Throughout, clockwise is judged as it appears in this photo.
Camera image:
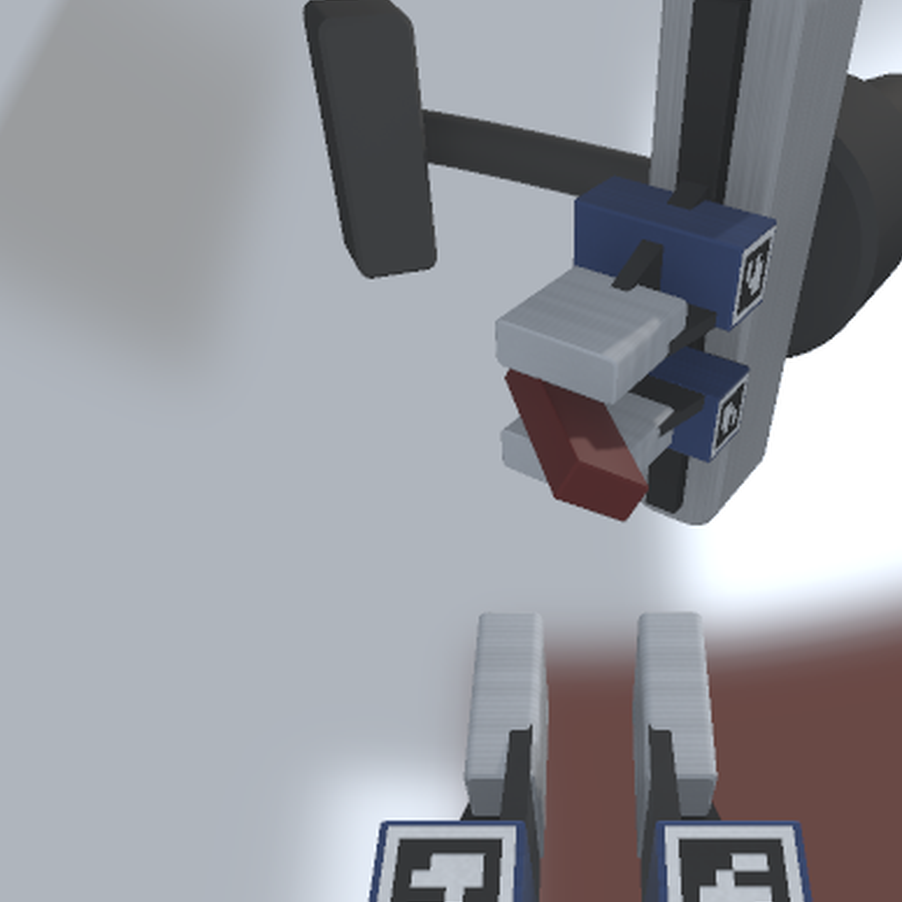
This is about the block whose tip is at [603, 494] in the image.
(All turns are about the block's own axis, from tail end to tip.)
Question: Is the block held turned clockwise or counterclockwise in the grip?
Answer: Clockwise
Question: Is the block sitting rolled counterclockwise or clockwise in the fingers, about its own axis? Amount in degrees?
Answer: Clockwise, 31°
